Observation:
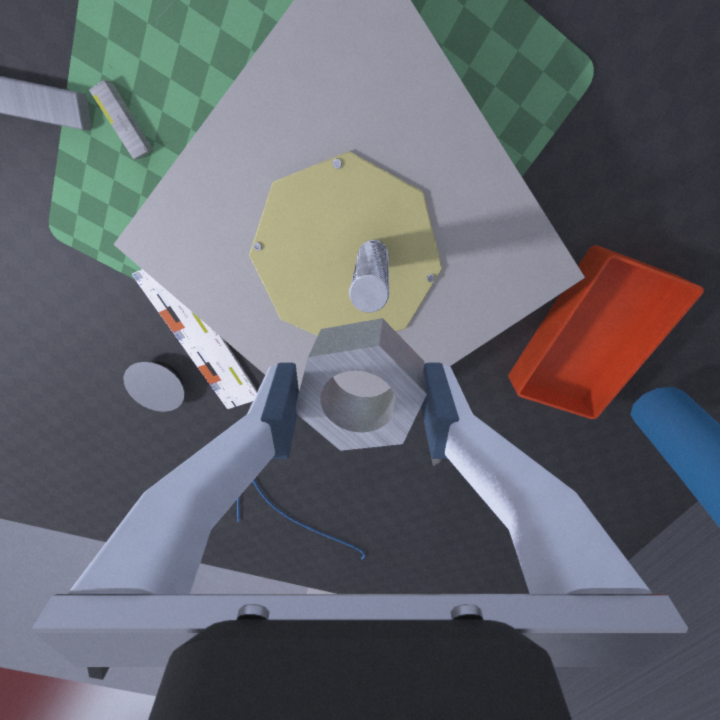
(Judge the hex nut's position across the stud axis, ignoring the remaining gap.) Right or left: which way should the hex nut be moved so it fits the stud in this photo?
left
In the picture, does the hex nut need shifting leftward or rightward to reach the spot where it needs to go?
It needs shifting leftward.
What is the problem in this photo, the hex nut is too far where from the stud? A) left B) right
B
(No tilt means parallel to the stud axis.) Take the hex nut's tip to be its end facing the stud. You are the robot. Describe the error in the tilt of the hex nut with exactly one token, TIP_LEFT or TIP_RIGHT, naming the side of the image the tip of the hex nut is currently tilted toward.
TIP_RIGHT
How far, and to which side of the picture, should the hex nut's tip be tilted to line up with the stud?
2.7° to the left
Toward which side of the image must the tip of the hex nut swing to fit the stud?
Left
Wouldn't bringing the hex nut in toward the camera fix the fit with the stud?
No
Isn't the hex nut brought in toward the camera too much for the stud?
Yes
